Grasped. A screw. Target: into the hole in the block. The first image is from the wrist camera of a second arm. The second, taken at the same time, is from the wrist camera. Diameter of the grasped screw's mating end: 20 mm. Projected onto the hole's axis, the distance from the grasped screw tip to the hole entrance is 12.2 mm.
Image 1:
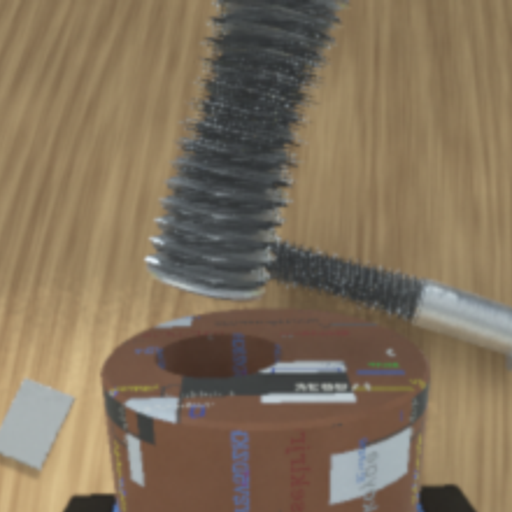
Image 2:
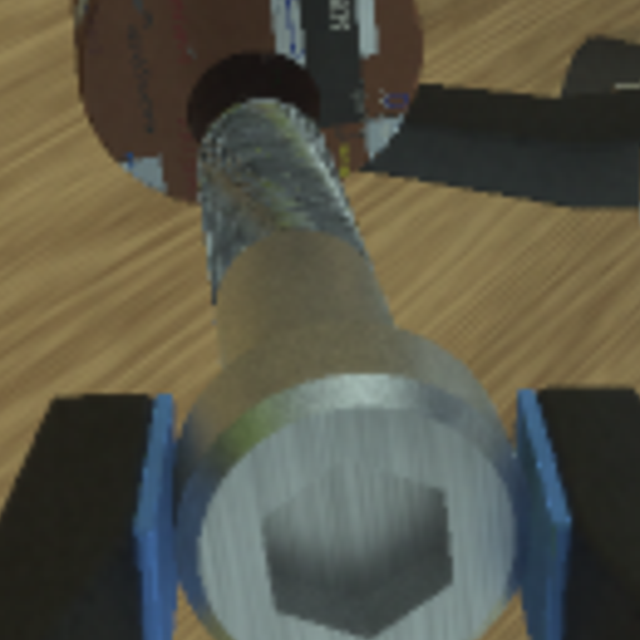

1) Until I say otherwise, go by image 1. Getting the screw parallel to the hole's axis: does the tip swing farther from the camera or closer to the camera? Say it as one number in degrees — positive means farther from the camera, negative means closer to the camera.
+1
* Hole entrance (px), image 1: (218, 354)
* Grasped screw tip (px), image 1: (204, 282)
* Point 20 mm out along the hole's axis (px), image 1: (213, 234)
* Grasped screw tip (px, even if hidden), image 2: (261, 160)
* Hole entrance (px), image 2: (254, 109)
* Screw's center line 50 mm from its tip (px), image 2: (289, 273)
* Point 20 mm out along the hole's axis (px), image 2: (271, 177)
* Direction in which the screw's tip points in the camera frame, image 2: [-0.09, -0.49, 0.87]
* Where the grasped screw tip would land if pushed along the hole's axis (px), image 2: (251, 120)
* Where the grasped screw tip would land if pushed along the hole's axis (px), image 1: (207, 353)
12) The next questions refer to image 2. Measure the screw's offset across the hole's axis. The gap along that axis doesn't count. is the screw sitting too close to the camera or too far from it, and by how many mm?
too far from the camera, 1.7 mm
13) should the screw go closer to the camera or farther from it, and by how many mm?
closer to the camera, 1.7 mm
